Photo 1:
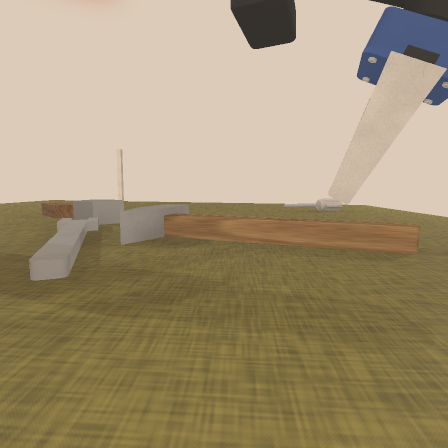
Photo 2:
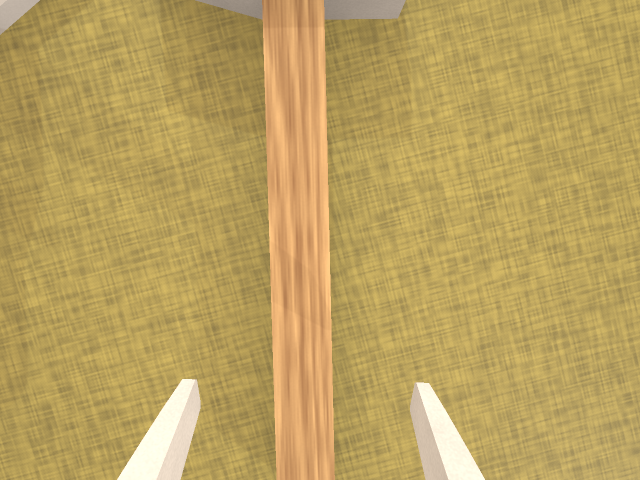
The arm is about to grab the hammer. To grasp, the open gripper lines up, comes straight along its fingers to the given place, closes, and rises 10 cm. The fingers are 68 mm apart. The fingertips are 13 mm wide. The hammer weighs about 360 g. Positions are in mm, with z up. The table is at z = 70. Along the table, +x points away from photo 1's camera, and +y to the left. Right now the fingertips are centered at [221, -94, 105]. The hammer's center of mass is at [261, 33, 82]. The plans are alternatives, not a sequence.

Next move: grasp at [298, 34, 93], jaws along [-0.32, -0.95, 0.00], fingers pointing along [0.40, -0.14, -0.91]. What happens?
It's held firmly, and lifts cleanly.

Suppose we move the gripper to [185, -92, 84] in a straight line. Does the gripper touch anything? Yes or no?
Yes

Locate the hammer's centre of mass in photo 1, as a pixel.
[172, 221]

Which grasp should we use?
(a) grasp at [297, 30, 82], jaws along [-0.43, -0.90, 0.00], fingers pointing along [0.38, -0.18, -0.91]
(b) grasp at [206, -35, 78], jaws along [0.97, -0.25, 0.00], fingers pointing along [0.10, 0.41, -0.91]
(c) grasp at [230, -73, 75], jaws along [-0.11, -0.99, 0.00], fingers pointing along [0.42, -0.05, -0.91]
(a)
